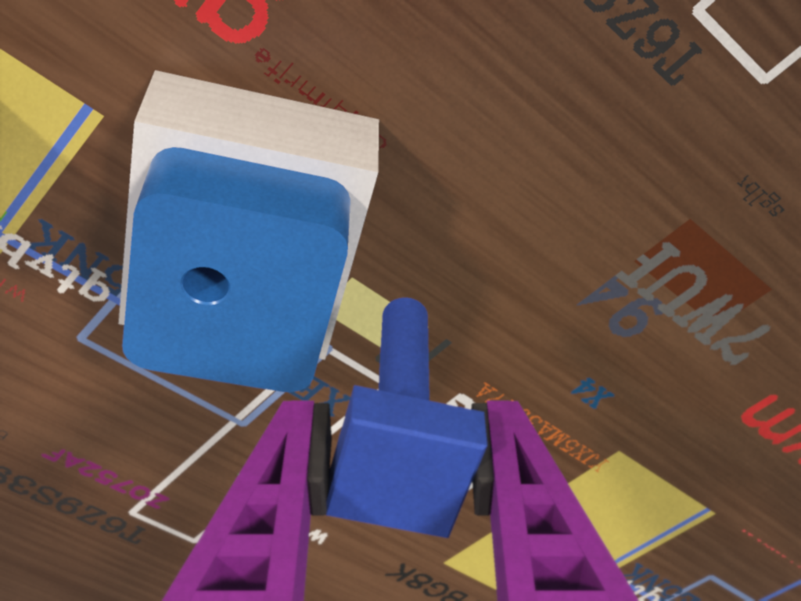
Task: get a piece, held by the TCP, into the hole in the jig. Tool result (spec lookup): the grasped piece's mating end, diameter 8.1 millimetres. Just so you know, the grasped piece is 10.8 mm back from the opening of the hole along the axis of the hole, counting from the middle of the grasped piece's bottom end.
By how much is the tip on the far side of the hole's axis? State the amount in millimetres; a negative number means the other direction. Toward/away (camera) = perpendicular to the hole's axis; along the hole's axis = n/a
-7.5
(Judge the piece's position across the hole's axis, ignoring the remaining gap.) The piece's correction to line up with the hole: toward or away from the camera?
Away
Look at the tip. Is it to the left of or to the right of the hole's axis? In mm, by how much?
right, 36.9 mm
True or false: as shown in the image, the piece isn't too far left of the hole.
True
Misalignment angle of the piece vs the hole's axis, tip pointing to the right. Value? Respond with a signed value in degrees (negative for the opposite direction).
+2
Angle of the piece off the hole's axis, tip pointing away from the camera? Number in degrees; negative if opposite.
+7
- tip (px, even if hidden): (405, 314)
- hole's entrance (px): (205, 286)
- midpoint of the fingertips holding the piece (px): (400, 419)
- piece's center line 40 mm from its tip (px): (402, 473)
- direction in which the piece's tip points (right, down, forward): [0.01, -0.56, 0.83]
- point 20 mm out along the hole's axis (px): (188, 360)
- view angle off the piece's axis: 35°
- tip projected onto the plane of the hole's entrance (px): (404, 276)
